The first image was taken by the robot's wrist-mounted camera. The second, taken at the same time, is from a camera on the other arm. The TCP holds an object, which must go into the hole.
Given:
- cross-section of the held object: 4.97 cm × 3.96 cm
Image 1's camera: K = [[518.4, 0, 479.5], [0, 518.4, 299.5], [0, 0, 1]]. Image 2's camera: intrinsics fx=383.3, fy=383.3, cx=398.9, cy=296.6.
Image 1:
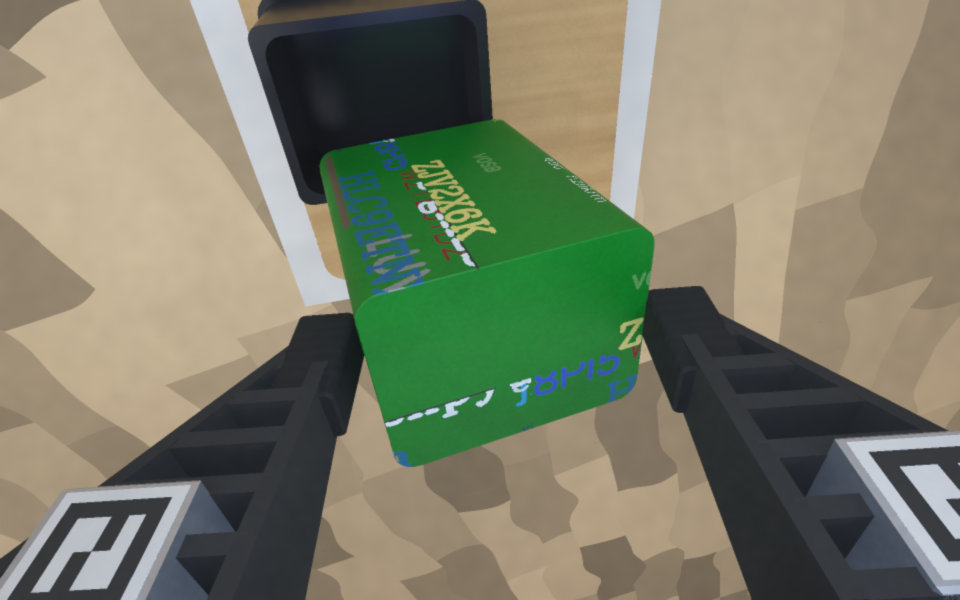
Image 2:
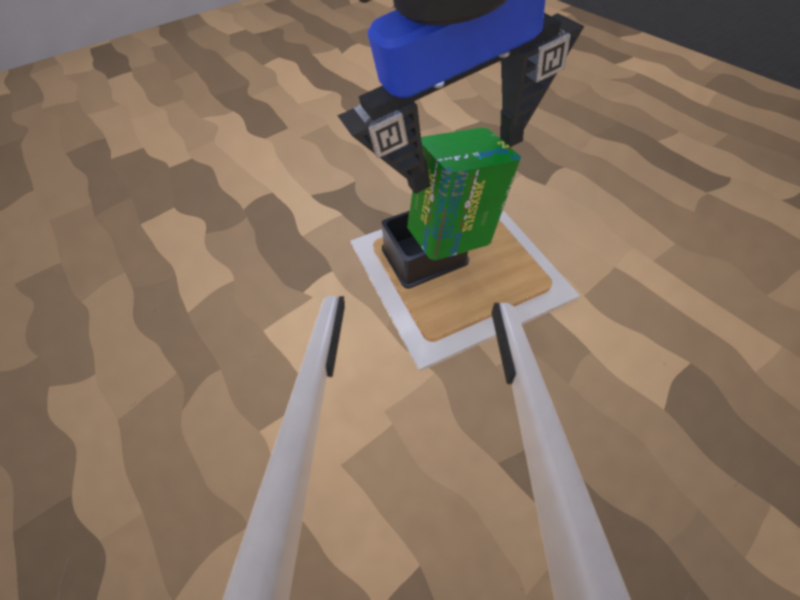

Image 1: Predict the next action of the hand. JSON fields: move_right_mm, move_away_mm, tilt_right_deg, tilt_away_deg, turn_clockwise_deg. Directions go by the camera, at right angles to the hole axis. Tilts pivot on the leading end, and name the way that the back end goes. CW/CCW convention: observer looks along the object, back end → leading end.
{"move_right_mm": -6.6, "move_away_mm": -22.7, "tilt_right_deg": -9, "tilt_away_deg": 3, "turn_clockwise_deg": 0}
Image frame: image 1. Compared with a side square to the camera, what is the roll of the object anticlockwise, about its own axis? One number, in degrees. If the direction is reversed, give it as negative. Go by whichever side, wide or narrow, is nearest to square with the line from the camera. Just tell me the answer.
-20
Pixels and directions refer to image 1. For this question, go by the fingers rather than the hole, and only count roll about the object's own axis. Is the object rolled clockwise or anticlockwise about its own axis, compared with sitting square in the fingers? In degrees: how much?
0 degrees
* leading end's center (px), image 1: (428, 206)
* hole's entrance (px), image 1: (385, 111)
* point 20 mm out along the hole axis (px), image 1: (389, 140)
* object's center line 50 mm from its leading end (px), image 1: (490, 308)
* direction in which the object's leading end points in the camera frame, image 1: [-0.32, -0.54, 0.78]
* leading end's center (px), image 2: (449, 234)
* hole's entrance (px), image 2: (425, 228)
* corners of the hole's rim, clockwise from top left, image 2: (384, 221), (442, 201), (468, 234), (407, 258)
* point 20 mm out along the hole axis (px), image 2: (426, 208)
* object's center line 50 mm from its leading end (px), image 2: (464, 171)
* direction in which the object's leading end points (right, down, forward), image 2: [-0.08, 0.64, 0.76]
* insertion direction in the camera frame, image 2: [0.03, 0.56, 0.83]
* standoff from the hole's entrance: 11.7 mm
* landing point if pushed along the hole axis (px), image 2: (447, 245)
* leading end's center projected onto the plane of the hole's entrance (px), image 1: (423, 187)
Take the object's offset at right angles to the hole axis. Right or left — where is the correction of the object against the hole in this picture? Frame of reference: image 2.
Left
